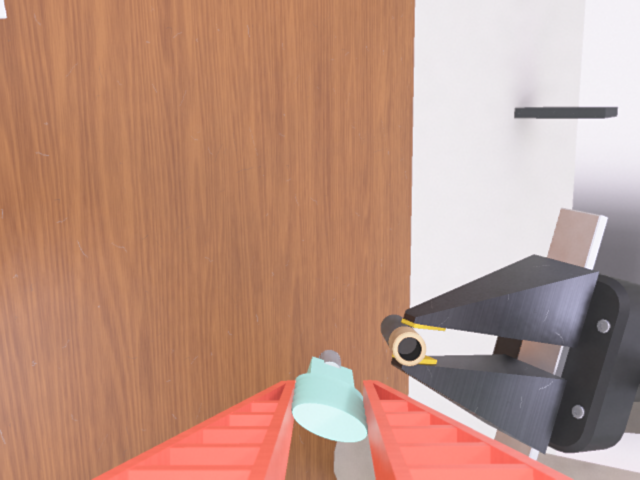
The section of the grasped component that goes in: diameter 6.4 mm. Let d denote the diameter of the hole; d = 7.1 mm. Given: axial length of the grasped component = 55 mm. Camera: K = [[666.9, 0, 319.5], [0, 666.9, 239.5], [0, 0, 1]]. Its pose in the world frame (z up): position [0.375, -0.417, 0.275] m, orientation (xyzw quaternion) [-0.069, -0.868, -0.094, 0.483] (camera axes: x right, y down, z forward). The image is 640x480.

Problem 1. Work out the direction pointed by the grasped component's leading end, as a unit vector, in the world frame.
[-0.84, 0.19, -0.51]

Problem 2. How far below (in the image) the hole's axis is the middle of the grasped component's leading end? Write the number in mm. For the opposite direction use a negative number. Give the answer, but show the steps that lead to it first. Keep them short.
Leading end at [329, 360], hole at [409, 349]
Gap along the axis ≈ 3.7 mm
Pushed straight in, it lands at [329, 358]
Its miss has a component of 9.5 px down in the image
Scale that way ≈ 3.47 px/mm
Offset = 9.5 / 3.47 = 2.7 mm
Answer: 2.7

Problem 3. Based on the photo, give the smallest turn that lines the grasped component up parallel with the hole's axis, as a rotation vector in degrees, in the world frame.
[1, 0, -2]

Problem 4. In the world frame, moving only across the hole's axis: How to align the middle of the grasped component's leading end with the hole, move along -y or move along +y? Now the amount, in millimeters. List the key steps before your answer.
Move right ≈ 23.1 mm, along [-0.51, 0.03, 0.86]
Move down in the image ≈ -2.7 mm, along [0.21, 0.97, 0.10]
y: 23.1 × 0.03 + -2.7 × 0.97 = -1.9 mm
Answer: 1.9 mm -y

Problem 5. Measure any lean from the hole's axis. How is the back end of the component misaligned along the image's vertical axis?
Tilted down

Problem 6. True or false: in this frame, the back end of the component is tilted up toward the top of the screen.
False
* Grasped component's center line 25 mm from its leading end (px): [329, 383]
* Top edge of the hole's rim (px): [409, 336]
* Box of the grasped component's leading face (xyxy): [318, 349, 340, 371]
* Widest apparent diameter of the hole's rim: 25 px
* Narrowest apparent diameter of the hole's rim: 24 px
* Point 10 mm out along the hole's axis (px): [414, 355]
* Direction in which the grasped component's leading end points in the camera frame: [0.01, -0.04, 1.00]
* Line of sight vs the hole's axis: 12°
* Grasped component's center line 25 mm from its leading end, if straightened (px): [329, 379]
